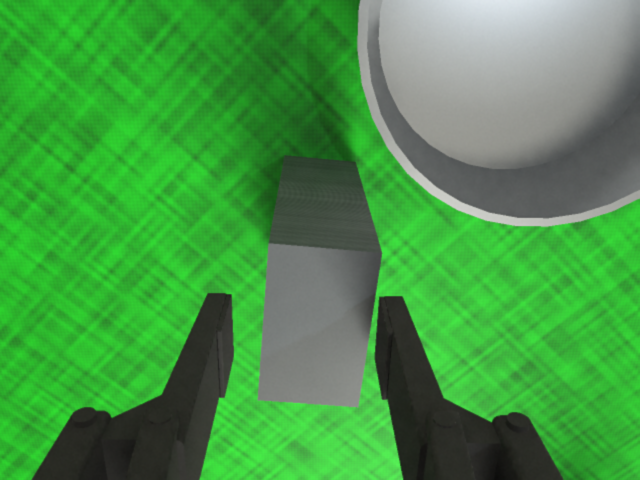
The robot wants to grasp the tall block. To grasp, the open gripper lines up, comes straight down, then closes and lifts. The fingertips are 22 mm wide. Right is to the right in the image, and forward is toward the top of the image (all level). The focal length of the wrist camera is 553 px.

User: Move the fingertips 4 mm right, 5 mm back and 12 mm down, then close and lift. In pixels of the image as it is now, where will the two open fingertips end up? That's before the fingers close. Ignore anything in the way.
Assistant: [250, 318] and [383, 320]

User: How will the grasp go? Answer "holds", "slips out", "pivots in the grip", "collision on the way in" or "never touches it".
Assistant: holds

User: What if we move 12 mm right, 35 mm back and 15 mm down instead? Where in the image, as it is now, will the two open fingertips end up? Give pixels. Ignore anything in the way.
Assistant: [278, 386] and [401, 388]

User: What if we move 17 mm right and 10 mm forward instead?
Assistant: [289, 295] and [435, 297]
